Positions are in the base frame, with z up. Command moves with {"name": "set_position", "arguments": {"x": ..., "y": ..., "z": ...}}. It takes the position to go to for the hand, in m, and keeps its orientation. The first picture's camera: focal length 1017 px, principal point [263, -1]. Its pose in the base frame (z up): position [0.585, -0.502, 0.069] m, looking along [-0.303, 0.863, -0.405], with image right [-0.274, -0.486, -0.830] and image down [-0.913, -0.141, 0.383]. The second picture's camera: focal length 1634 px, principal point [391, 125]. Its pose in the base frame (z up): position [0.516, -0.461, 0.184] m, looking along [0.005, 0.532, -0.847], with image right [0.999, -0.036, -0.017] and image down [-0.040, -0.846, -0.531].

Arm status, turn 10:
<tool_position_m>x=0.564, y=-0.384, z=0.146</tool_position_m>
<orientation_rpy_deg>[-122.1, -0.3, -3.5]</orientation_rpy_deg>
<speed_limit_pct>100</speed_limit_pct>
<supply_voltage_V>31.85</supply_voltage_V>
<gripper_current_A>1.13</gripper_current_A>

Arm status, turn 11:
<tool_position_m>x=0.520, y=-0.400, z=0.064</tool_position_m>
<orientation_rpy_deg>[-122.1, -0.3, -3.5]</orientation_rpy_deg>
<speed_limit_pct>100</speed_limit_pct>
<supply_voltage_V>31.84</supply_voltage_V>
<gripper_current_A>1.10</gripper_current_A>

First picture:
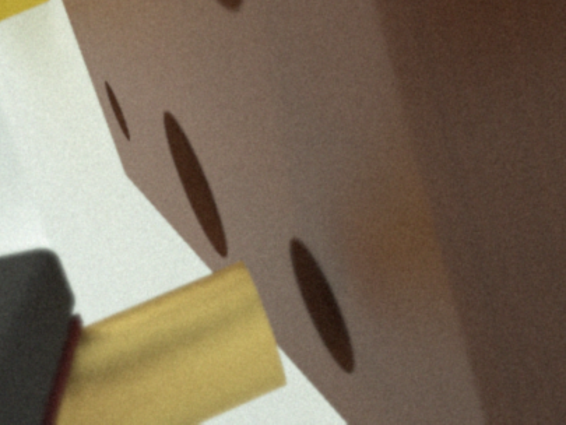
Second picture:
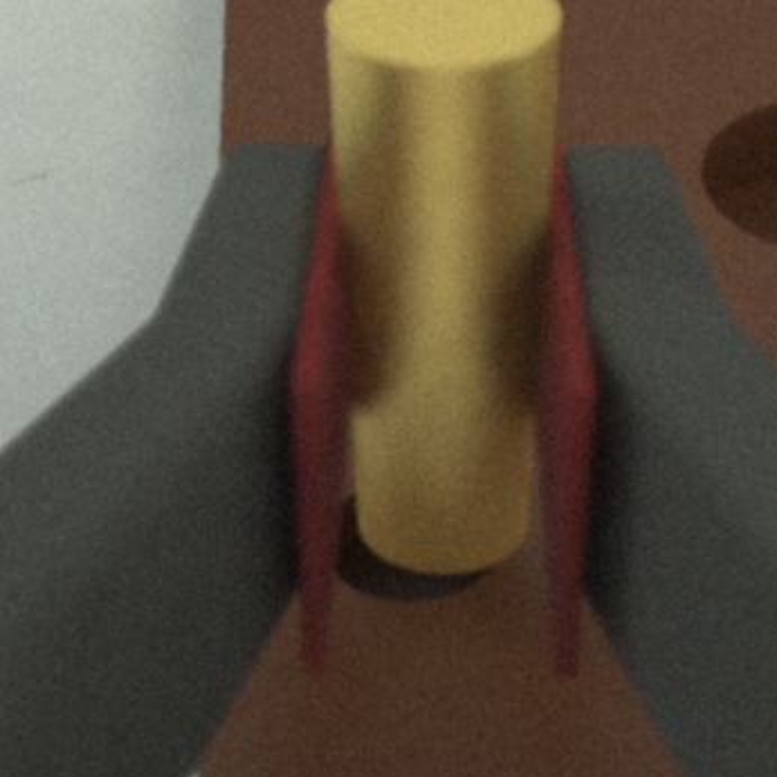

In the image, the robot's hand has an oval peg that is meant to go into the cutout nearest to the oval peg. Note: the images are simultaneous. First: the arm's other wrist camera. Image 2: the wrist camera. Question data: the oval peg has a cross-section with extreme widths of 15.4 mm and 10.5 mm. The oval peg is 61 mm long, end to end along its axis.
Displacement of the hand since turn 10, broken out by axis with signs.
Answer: x=-0.044, y=-0.016, z=-0.082
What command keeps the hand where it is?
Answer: {"name": "set_position", "arguments": {"x": 0.520, "y": -0.400, "z": 0.064}}
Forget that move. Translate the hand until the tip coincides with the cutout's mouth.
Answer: {"name": "set_position", "arguments": {"x": 0.517, "y": -0.399, "z": 0.056}}
